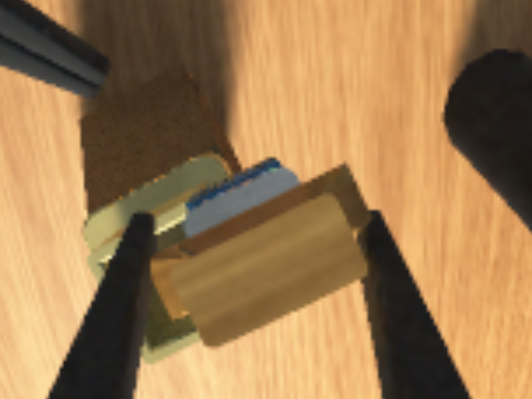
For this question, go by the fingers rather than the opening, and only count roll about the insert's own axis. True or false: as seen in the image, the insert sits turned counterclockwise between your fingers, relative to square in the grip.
True
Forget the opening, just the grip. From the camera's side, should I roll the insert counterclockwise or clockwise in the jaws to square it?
clockwise
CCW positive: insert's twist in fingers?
+25.0°
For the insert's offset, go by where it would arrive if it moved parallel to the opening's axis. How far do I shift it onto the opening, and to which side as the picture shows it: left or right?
22.8 mm to the left
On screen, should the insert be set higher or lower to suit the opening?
lower
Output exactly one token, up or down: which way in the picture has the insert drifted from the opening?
up
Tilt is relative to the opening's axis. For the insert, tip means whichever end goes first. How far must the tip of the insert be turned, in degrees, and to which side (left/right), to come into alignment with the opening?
2.6 degrees, right
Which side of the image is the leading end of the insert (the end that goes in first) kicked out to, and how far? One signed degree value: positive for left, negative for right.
2.6°
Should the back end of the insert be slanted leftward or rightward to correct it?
It should be slanted leftward.
